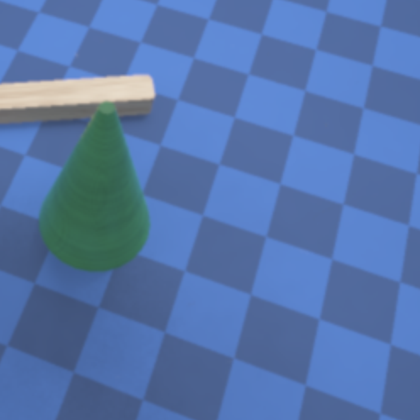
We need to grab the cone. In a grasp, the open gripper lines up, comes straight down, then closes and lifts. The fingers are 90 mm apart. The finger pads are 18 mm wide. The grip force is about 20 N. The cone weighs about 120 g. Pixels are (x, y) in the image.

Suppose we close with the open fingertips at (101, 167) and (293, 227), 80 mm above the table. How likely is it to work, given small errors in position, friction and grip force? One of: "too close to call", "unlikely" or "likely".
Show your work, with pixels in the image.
Way in: a finger hits the cone at (105, 113).
Answer: unlikely
